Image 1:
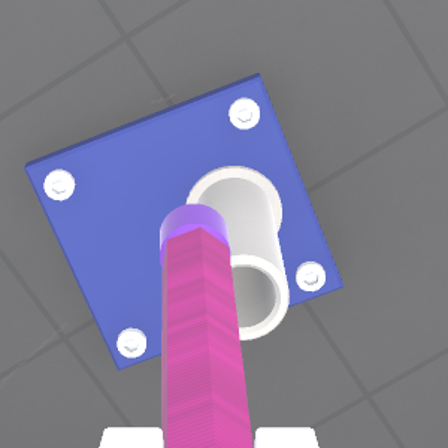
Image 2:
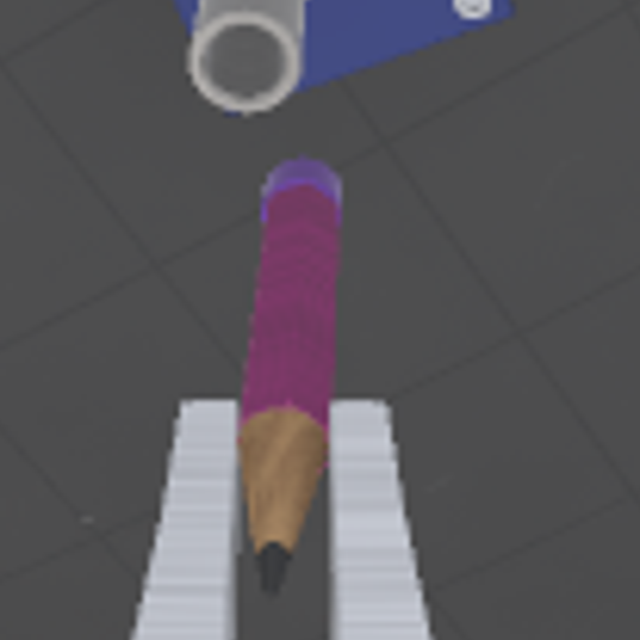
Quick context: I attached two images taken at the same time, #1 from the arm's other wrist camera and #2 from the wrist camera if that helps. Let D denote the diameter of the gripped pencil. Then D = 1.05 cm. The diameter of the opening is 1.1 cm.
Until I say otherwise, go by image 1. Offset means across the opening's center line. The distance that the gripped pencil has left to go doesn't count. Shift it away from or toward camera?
Away
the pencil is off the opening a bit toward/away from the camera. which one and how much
toward, 15.7 mm
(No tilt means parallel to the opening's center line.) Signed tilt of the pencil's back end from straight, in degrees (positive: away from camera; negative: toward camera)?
+4°
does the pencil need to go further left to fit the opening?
no
